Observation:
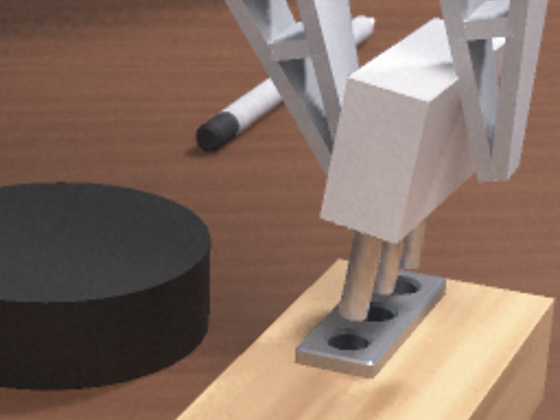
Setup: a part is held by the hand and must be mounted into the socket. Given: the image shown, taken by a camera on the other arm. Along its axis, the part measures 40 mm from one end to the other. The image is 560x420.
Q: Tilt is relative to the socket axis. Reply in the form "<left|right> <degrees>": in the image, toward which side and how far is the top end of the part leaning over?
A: right 8

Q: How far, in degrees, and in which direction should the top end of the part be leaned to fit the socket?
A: 8° to the left

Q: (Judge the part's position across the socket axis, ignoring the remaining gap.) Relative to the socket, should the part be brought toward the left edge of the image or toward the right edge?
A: It should be brought toward the left edge.

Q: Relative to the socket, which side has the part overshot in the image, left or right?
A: Right

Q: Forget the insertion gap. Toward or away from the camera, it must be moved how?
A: Toward the camera

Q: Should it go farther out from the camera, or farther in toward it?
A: Farther in toward the camera, 2 mm.

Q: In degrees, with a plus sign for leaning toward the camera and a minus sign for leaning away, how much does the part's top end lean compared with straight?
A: +2°

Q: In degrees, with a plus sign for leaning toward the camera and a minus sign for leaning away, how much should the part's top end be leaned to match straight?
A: -2°

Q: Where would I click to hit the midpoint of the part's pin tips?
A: (380, 287)

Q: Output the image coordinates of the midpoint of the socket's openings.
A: (374, 311)

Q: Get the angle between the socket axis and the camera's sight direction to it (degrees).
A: 66°

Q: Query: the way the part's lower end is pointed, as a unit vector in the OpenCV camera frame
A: [-0.13, 0.84, 0.52]

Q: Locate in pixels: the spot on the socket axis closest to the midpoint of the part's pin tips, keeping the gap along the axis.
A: (375, 291)

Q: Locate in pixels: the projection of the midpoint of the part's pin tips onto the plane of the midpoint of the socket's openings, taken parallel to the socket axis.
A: (378, 307)

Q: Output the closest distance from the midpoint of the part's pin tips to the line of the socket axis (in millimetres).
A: 2 mm
